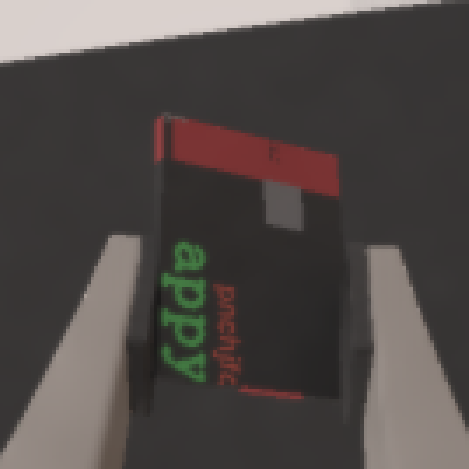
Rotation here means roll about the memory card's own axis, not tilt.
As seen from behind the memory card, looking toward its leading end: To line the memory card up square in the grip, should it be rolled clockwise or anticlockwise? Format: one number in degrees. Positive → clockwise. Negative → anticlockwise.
-28

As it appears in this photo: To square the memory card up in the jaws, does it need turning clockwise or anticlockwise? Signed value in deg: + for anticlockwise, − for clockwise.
28

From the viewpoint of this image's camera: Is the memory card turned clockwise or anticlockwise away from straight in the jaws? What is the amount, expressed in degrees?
28° clockwise

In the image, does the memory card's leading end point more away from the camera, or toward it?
Away

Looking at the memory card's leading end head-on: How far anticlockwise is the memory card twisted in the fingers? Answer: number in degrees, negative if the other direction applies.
28
